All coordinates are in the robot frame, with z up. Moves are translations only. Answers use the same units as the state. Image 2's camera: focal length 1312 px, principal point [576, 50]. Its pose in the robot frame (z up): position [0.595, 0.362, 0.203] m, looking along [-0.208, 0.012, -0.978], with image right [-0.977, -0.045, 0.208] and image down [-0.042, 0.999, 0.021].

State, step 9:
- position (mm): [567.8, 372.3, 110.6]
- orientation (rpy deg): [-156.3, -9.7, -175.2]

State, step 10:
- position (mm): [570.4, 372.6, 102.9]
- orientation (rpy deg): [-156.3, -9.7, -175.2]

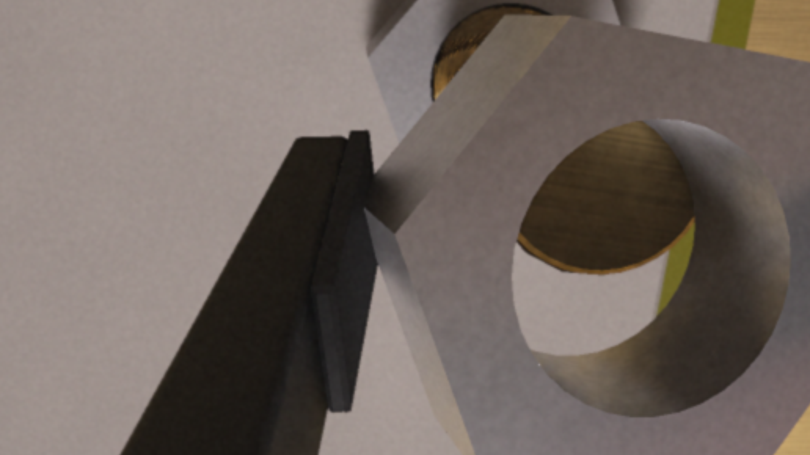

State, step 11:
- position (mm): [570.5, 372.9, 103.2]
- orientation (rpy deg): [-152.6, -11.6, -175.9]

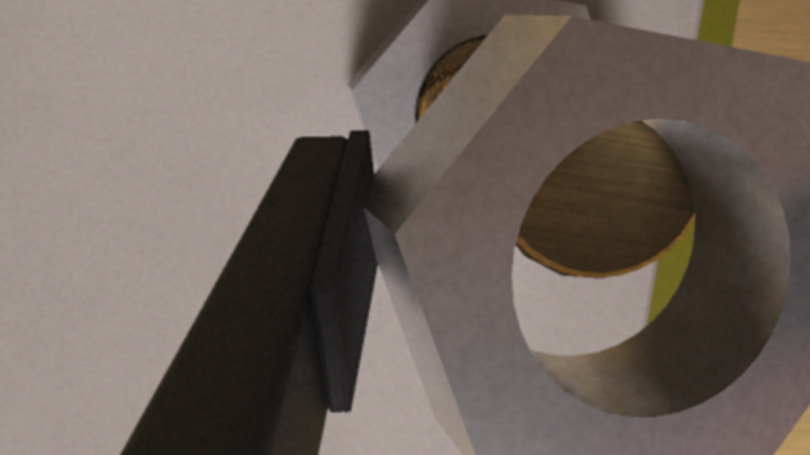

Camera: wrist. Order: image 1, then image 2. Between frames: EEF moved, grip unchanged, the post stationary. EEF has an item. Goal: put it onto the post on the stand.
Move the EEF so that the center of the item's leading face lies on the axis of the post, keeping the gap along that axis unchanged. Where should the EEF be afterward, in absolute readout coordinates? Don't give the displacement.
[568.0, 367.9, 103.2]

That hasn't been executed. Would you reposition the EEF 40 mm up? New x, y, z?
[570.5, 372.9, 143.2]
